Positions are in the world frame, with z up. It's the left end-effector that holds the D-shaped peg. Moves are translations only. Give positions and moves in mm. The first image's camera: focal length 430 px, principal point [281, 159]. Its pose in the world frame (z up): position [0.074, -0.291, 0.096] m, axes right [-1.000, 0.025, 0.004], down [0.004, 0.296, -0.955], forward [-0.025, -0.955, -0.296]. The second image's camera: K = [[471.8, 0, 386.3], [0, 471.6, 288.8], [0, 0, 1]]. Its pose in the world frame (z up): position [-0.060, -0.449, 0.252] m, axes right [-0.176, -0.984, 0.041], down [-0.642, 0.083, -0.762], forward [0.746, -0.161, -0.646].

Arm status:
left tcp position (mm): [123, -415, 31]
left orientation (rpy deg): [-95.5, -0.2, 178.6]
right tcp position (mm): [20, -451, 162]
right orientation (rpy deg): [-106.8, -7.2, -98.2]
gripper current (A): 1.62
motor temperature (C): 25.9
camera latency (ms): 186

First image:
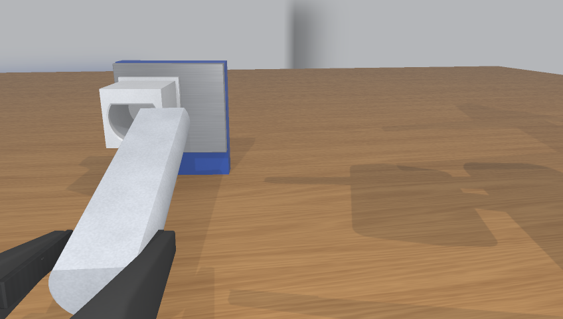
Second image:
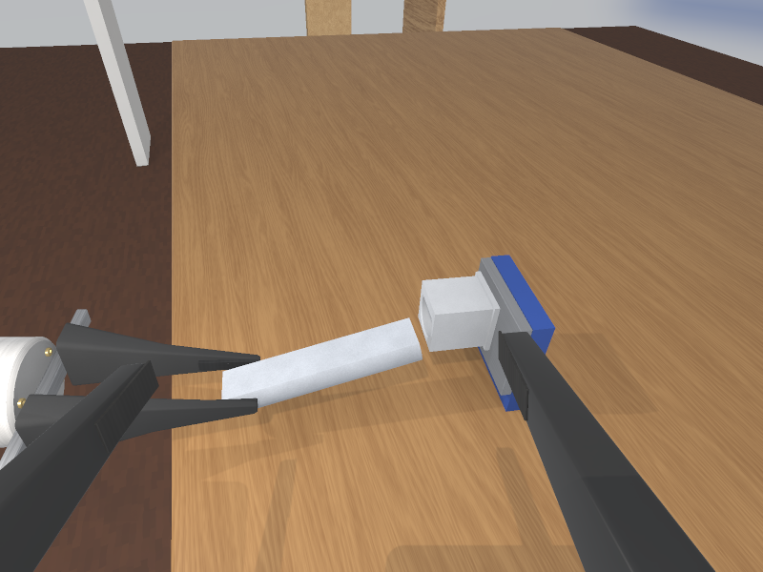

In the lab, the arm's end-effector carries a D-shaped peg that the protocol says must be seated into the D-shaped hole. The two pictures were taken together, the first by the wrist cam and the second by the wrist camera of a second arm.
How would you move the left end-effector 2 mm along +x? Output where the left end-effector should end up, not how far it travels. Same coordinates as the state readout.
[125, -415, 31]
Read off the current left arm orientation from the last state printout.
[-95.5, -0.2, 178.6]
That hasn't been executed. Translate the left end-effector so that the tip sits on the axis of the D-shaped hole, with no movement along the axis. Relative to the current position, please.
[19, 0, -1]
